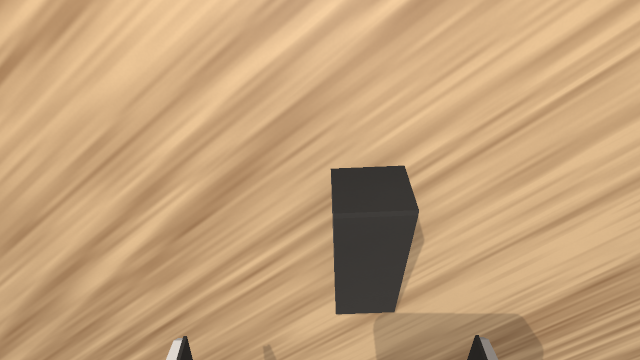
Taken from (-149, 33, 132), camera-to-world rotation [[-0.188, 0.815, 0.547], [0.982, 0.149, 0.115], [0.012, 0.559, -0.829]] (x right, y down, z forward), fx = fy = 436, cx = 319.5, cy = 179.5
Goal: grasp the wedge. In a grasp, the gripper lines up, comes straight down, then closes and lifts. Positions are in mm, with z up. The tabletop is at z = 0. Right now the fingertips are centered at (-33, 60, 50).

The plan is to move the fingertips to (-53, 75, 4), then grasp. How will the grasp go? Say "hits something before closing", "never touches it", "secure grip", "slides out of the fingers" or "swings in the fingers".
secure grip
